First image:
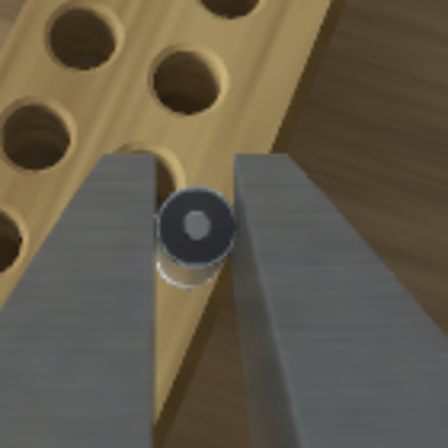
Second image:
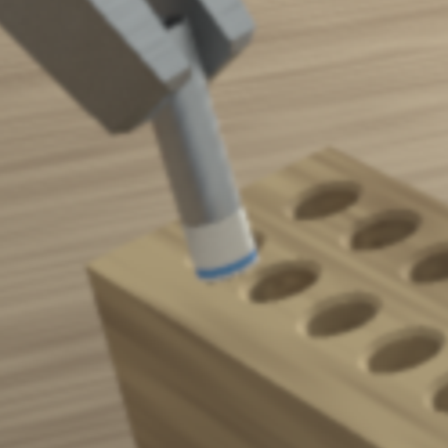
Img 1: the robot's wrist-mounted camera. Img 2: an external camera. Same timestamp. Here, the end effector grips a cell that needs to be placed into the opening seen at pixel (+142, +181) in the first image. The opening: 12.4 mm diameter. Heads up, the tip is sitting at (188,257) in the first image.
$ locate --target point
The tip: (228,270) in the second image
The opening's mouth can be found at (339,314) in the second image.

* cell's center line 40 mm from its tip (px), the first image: (195,230)
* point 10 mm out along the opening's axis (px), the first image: (146,165)
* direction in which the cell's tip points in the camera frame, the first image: [0.00, 0.17, 0.99]
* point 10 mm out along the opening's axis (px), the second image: (325,261)
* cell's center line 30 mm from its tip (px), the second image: (179,104)
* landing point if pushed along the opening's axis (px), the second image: (243,327)
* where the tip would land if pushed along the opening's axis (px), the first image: (182,269)
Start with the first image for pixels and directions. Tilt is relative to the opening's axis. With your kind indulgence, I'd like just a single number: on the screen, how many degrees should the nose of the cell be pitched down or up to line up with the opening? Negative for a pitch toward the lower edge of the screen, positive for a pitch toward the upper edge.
-6°
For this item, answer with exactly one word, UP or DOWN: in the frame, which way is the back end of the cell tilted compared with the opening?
DOWN
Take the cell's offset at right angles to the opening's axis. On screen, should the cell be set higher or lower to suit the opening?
higher
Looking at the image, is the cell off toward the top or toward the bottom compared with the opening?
It's off toward the bottom of the image.
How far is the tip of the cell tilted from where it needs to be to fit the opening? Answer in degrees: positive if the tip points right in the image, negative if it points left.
+4°
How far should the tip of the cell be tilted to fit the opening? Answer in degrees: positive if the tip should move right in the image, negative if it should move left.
-4°
